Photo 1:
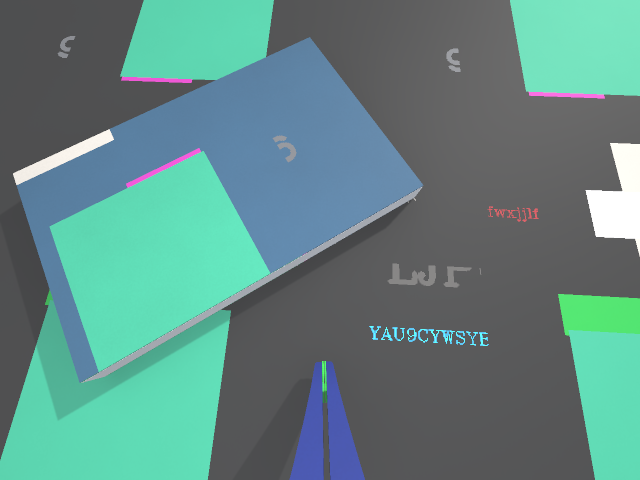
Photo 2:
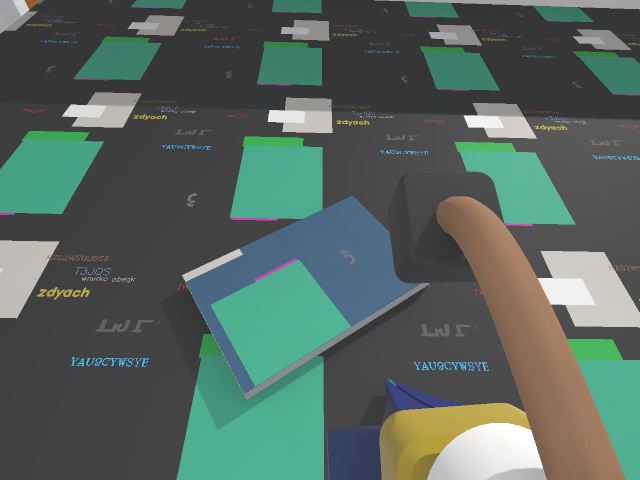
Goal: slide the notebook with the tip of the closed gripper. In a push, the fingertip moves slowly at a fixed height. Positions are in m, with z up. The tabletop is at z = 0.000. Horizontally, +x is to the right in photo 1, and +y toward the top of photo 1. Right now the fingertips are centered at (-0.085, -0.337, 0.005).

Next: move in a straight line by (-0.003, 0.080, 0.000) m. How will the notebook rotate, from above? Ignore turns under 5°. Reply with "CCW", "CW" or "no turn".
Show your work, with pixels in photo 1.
The push goes from (324, 366) to (316, 181).
In photo 1, it goes mostly up.
The center of mass is at (220, 186).
The push's line passes right of the center of mass.
Pushing up, right of the center of mass, turns it counterclockwise.
Answer: CCW

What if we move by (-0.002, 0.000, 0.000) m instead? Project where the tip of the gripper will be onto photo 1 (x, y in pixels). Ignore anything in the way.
(319, 366)
